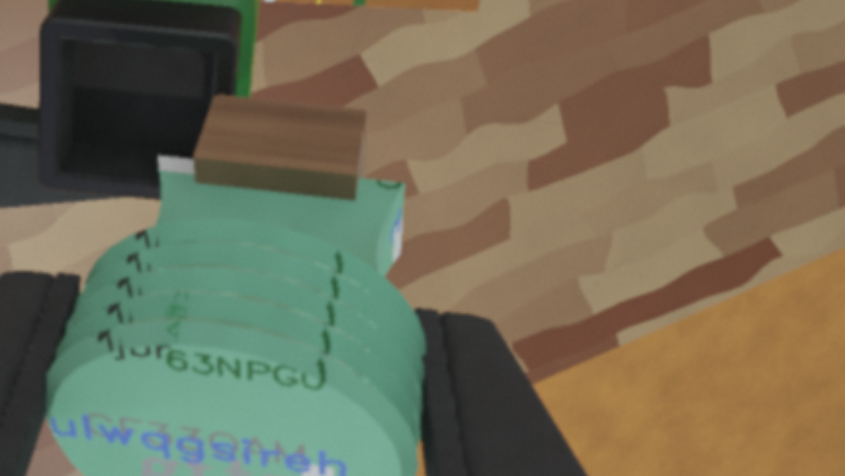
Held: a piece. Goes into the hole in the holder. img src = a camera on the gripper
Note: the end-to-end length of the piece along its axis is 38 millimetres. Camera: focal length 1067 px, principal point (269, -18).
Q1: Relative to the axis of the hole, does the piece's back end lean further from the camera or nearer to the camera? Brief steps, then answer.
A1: Leading end at (291, 156)
30 mm back along its center line: (239, 377)
If it were straight, that would be at (284, 326)
The difference has a component of 65.7 px further from the camera
At about 9.03 px/mm, that's 65.7 / 9.03 = 7.3 mm
Its back end leans asin(7.3 / 30) = 14° that way, so its leading end points nearer to the camera
=> Further
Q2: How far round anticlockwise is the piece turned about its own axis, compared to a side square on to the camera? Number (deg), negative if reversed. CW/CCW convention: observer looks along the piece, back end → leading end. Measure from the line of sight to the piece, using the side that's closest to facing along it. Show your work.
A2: Across its leading end, its midline runs from (222, 148) to (361, 163)
Square to the camera, that would run from (223, 139) to (359, 173)
So it's rolled about 10° anticlockwise
=> 10
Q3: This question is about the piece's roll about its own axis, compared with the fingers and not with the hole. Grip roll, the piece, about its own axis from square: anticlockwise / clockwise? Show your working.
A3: Across its leading end, its midline runs from (222, 148) to (361, 163)
Square in the fingers, that would run from (222, 143) to (360, 168)
So it's rolled about 6° anticlockwise
=> Anticlockwise
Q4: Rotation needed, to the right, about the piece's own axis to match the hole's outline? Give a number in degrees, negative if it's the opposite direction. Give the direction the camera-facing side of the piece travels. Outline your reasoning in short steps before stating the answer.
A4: Across its leading end, its midline runs from (222, 148) to (361, 163)
Matched to the hole, that would run from (222, 144) to (361, 168)
So it's rolled about 5° to the left
=> 5
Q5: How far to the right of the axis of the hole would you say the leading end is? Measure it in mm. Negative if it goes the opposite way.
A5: 18.8
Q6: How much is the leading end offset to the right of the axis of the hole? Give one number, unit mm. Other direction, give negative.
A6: 18.8
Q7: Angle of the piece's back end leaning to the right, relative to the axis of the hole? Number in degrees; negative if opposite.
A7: -5
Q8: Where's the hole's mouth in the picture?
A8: (134, 116)
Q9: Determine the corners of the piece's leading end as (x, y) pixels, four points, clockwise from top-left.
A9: (219, 94), (363, 109), (359, 214), (225, 199)
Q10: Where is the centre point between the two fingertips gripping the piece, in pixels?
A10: (246, 307)
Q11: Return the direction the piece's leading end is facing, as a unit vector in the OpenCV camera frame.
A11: [0.18, -0.54, 0.82]
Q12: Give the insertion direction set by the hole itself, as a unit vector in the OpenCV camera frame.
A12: [0.04, -0.35, 0.94]
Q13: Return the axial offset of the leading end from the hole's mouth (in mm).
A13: 3.0 mm
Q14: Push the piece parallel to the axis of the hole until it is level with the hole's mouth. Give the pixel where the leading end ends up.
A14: (292, 143)
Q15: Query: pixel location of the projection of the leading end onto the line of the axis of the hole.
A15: (130, 128)
